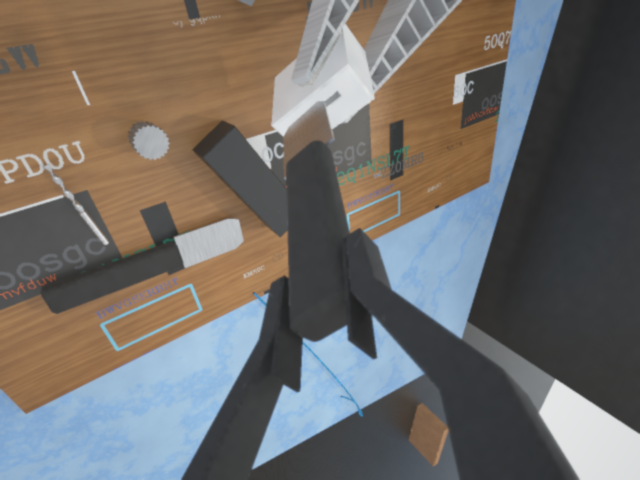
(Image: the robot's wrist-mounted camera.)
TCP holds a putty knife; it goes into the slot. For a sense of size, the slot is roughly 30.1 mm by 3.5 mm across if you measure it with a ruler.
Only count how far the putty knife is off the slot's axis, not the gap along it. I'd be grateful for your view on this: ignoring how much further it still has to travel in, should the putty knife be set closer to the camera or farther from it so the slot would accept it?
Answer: farther
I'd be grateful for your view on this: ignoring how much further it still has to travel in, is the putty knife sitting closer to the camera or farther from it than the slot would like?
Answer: closer
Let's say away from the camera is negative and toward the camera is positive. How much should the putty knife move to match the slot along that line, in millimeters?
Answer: -2.0 mm
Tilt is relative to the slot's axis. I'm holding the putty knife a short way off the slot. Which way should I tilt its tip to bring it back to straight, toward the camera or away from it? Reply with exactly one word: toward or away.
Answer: toward
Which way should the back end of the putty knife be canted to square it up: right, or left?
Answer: It should be canted left.
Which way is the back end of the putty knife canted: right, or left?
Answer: It's canted right.
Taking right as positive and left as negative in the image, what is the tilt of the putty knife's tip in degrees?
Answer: -2.9°
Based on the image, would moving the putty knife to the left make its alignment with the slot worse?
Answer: Yes
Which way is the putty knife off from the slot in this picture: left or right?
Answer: left
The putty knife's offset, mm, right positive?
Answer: -7.8 mm
